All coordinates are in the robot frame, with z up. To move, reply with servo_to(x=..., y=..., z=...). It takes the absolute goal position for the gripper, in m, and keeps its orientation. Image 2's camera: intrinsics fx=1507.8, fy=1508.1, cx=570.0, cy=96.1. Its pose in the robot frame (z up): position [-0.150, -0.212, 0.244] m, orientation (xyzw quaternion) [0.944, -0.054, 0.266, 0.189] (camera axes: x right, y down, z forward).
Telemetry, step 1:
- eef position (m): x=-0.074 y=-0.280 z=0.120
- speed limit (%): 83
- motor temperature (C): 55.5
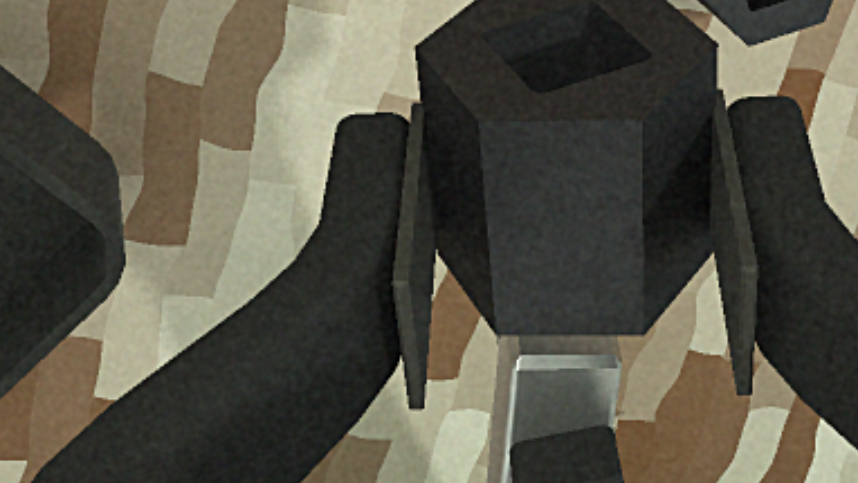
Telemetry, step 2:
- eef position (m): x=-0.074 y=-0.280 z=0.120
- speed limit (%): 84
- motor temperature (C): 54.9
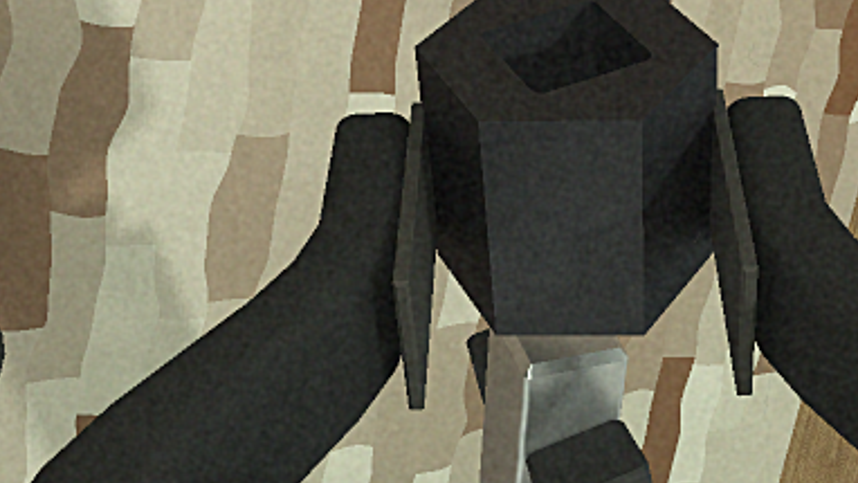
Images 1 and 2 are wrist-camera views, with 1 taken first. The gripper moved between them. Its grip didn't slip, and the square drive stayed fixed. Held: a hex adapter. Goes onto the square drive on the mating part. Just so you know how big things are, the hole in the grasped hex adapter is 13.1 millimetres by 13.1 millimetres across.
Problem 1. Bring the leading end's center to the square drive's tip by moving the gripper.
servo_to(x=-0.074, y=-0.291, z=0.116)
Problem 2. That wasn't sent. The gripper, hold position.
servo_to(x=-0.074, y=-0.280, z=0.120)
